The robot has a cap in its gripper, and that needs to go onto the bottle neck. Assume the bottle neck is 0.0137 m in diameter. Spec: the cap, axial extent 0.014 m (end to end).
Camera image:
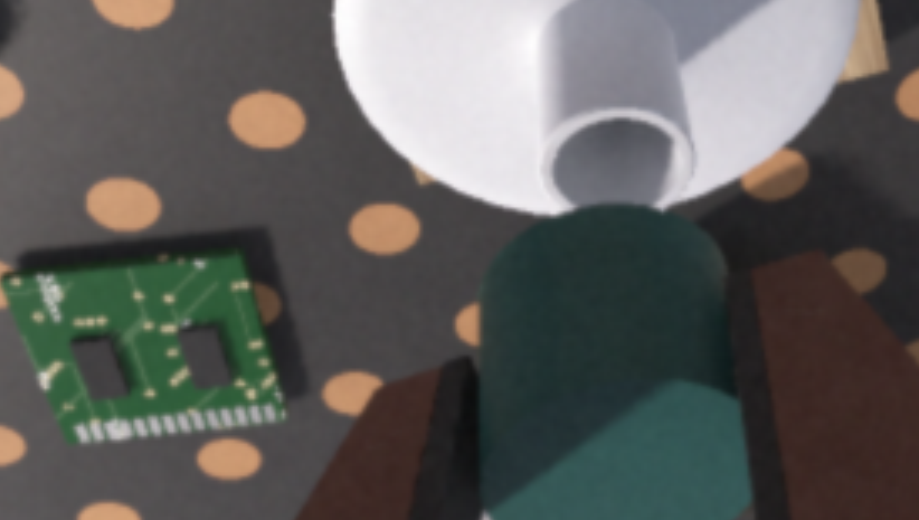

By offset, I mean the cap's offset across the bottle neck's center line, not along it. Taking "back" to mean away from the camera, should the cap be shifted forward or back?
back
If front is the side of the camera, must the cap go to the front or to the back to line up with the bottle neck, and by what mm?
To the back, 2.0 mm.
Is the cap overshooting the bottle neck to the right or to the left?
left
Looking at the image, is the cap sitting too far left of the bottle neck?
Yes
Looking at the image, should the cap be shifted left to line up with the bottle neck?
No
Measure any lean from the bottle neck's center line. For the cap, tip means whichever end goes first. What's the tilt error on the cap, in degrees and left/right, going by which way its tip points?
2° left
